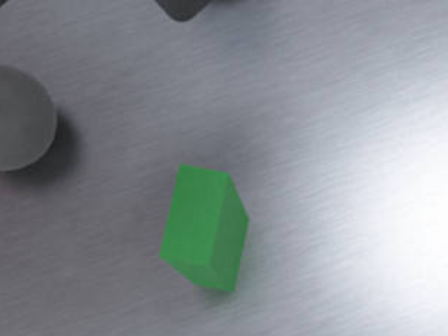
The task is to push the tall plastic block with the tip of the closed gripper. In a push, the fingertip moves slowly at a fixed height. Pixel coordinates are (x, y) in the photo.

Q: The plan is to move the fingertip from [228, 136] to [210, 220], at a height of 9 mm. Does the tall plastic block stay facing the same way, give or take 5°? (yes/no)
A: no

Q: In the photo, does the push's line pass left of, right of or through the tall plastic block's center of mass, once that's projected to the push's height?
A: Left of it

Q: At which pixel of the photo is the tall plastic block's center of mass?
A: [210, 235]

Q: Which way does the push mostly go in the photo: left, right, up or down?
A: down
